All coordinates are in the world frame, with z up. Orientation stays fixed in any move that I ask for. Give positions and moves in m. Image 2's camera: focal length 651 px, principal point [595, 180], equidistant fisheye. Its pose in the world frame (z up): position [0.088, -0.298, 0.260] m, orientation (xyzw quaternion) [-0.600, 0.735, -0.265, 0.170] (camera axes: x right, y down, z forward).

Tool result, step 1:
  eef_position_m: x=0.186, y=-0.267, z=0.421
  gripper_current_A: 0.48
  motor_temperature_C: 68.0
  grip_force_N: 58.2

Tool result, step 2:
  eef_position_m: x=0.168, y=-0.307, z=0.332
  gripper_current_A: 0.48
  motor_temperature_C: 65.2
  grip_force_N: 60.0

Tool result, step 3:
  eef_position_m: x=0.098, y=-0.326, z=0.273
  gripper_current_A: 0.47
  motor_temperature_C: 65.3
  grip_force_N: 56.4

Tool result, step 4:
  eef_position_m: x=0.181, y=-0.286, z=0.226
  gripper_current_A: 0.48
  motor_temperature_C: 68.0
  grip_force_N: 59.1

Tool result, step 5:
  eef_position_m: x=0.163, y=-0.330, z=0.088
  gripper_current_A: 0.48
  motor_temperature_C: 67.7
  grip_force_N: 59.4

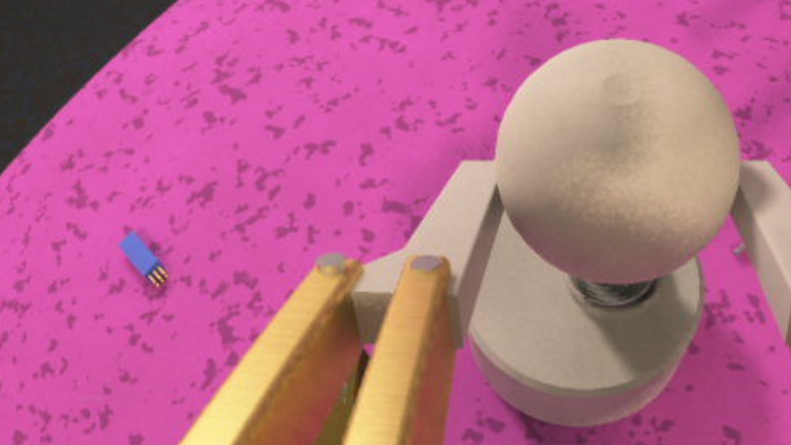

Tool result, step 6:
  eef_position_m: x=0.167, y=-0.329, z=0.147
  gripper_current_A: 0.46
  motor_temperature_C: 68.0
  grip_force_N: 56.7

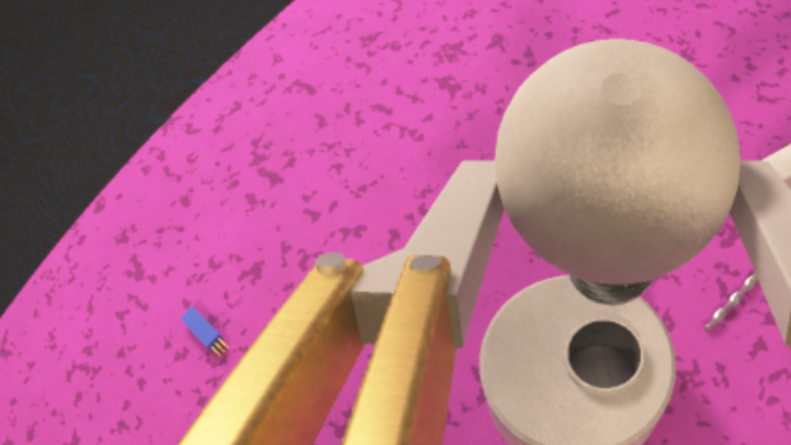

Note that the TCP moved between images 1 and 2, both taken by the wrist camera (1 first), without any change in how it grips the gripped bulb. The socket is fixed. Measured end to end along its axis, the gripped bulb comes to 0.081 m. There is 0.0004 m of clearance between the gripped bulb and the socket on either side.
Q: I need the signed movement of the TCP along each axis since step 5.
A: x=0.004, y=0.001, z=0.059
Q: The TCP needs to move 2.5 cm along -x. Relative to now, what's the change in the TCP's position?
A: x=-0.025, y=0.000, z=0.000
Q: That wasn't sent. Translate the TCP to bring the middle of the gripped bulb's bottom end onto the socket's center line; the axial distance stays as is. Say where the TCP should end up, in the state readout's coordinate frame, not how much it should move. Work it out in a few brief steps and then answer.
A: Now at x=0.167, y=-0.329, z=0.147
Move by x=-0.003, y=-0.003, z=0.000
x: 0.167 - 0.003 = 0.164
y: -0.329 - 0.003 = -0.332
z: 0.147 + 0.000 = 0.147
Answer: x=0.164, y=-0.332, z=0.147
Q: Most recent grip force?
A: 56.7 N
